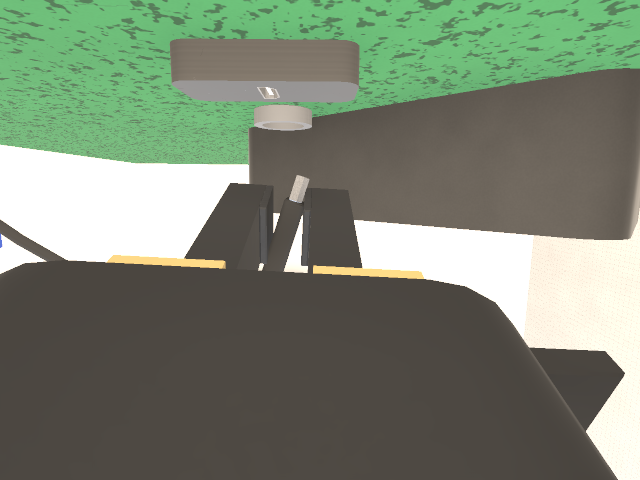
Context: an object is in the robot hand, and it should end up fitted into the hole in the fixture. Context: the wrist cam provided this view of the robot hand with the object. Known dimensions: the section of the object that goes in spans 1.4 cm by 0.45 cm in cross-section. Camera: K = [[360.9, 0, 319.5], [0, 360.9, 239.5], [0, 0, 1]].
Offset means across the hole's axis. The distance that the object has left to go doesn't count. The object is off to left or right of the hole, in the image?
Right
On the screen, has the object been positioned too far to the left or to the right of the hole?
It has been positioned too far to the right.
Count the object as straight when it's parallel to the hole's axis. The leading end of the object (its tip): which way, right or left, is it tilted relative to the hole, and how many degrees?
Right, 18°
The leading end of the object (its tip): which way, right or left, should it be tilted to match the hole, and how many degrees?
Left, 18°
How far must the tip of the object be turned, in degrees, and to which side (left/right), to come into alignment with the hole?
18 degrees, left
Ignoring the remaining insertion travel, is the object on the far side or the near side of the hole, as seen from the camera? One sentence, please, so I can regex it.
It is on the far side.
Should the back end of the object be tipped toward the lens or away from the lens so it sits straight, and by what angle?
Toward the lens, 2°
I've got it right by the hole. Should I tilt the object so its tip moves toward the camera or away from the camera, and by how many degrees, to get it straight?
Tip away from the camera, 2°
